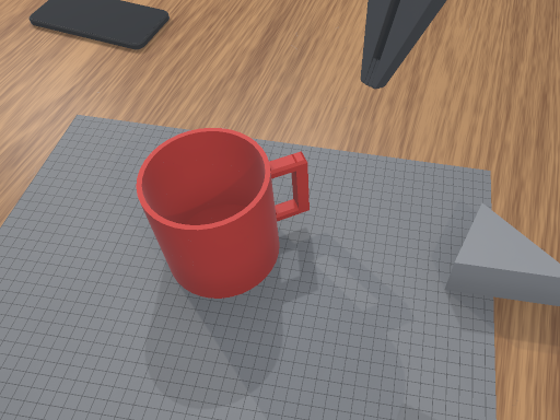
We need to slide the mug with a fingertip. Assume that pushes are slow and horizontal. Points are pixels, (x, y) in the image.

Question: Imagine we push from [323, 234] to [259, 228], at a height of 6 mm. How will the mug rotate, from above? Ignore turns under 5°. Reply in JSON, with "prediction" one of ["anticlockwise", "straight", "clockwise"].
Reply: {"prediction": "anticlockwise"}
